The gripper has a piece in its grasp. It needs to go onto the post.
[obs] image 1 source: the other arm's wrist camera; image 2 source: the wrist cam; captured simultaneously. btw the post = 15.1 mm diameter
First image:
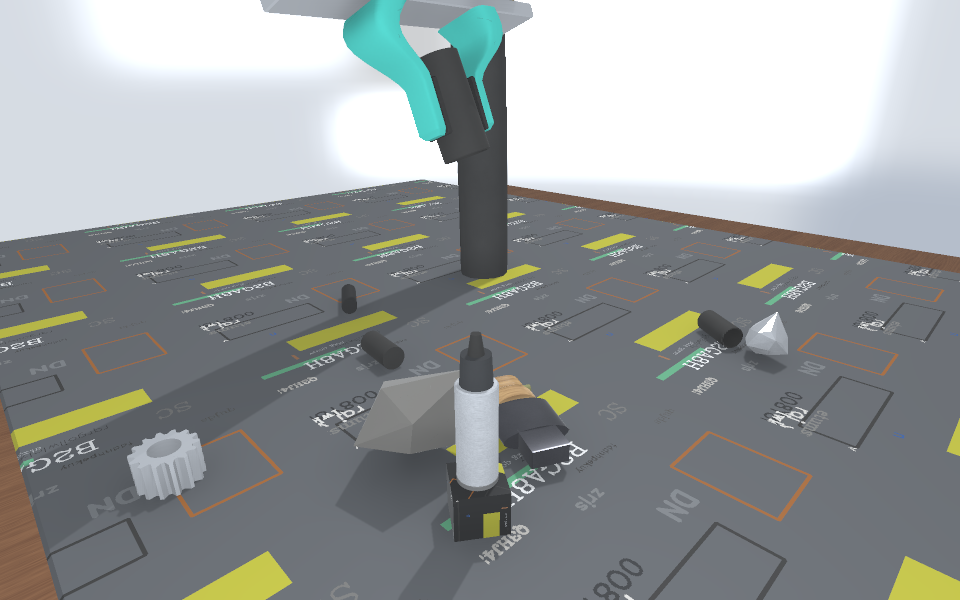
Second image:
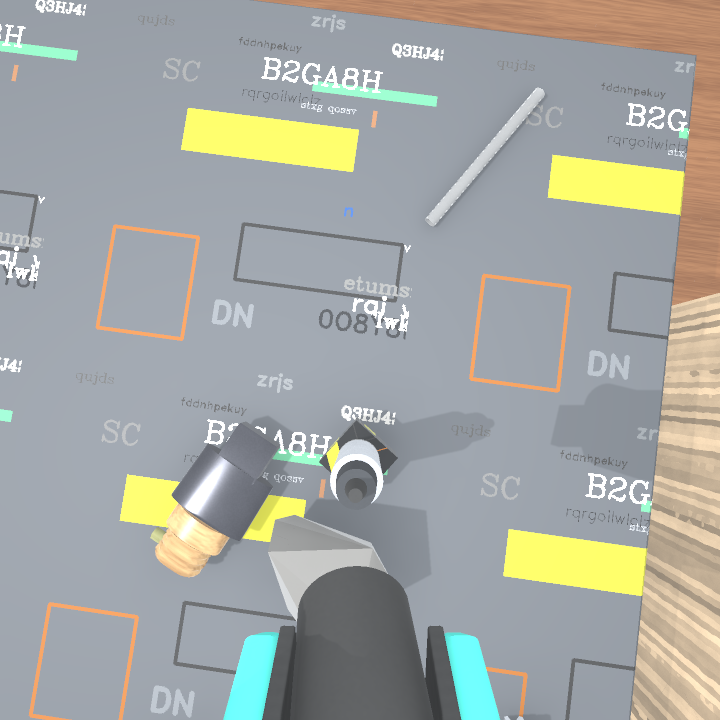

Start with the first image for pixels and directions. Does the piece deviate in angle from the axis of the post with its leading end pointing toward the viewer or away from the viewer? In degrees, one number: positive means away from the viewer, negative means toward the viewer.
-10
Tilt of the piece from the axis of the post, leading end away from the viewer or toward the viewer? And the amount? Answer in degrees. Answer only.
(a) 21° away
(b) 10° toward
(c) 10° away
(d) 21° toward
b
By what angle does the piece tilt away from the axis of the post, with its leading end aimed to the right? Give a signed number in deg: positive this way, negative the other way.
19
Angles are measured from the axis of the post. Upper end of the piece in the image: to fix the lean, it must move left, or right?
right
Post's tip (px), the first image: [475, 333]
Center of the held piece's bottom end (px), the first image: [467, 156]
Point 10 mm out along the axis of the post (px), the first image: [475, 311]
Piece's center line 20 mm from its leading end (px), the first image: [449, 102]
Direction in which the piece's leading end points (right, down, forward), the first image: [0.33, 0.92, 0.19]
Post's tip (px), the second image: [355, 495]
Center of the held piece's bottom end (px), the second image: [353, 610]
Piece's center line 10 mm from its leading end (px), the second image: [357, 667]
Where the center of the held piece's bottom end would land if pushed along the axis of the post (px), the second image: [358, 502]
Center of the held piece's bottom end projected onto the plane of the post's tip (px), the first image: [470, 333]
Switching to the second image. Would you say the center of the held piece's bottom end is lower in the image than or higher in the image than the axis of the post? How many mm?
Lower, 2.1 mm
